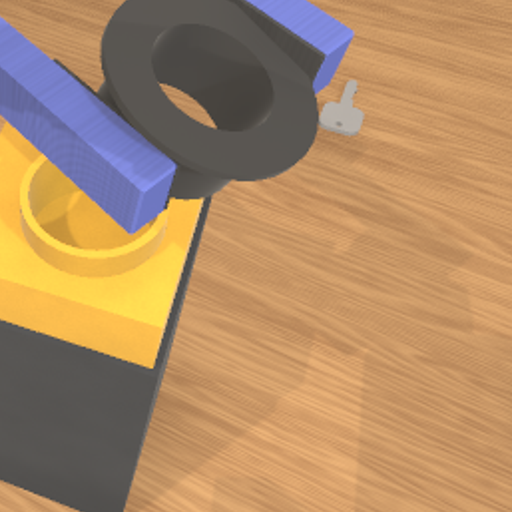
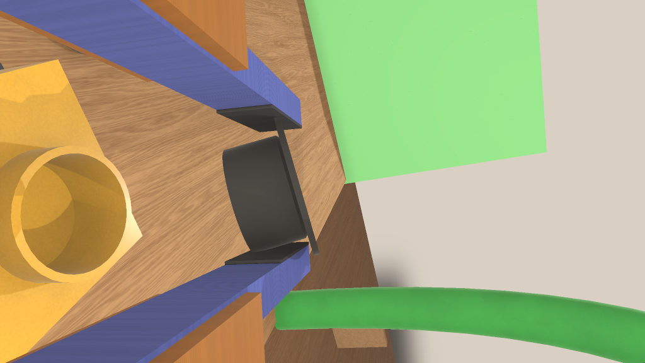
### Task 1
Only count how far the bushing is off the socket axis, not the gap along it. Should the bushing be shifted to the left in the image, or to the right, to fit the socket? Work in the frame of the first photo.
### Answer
It should be shifted to the left.
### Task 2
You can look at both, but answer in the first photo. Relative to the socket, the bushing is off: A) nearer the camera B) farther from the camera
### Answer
A
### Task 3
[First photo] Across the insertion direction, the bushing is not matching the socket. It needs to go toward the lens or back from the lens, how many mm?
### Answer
Back from the lens, 13.2 mm.
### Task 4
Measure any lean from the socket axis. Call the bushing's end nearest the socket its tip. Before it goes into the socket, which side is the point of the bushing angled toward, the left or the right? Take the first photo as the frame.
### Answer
It's angled toward the left.
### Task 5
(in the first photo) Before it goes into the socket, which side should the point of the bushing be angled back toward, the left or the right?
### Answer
It should be angled back toward the right.
